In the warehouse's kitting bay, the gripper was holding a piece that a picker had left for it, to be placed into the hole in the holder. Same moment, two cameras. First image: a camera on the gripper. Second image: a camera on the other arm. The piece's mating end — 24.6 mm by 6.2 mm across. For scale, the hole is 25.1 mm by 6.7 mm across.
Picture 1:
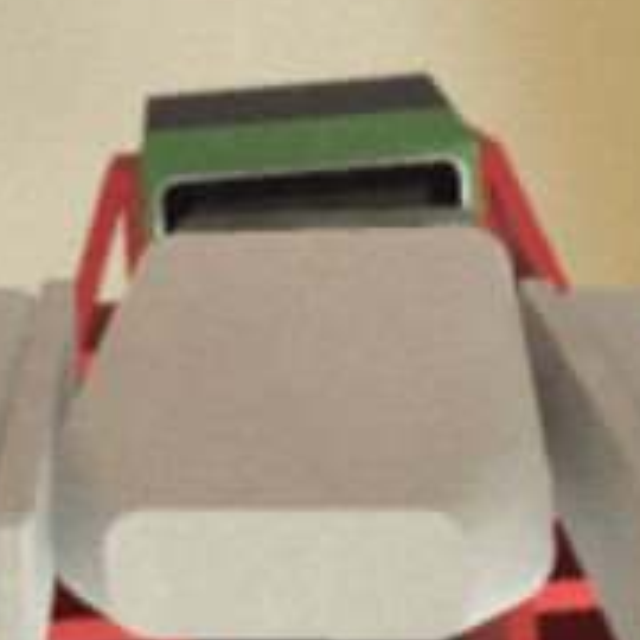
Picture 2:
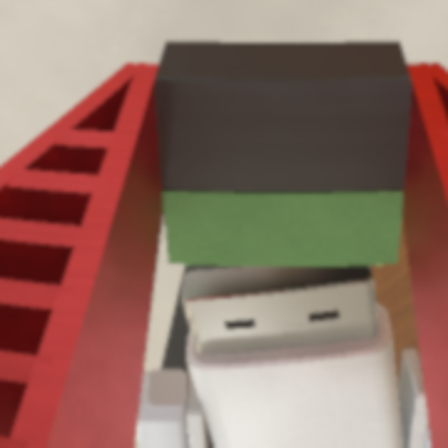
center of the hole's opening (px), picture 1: [312, 210]
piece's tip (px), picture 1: [329, 246]
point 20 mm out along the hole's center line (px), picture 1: [335, 290]
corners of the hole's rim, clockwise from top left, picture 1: [159, 183], [460, 158], [465, 236], [166, 261]
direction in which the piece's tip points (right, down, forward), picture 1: [0.14, -0.19, 0.97]
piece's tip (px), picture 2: [276, 277]
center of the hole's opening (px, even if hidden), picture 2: [282, 244]
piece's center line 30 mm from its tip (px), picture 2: [304, 416]
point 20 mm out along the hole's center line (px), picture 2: [282, 346]
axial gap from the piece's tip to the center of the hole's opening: 4.2 mm
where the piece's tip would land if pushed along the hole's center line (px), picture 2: [275, 253]
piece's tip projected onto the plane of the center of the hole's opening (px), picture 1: [324, 231]
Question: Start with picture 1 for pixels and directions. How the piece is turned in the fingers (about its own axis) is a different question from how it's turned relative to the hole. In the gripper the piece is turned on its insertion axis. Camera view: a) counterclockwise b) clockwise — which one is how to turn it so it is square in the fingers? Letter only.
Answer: b
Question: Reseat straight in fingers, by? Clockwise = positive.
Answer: +4°
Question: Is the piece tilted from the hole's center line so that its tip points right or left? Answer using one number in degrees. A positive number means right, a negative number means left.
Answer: 8
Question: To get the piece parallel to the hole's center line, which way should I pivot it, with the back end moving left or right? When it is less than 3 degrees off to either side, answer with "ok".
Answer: right
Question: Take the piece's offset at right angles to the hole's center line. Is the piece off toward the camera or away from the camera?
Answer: away from the camera
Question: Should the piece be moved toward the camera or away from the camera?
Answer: toward the camera
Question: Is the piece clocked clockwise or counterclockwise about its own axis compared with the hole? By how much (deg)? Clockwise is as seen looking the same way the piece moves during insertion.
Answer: clockwise, 1 degree
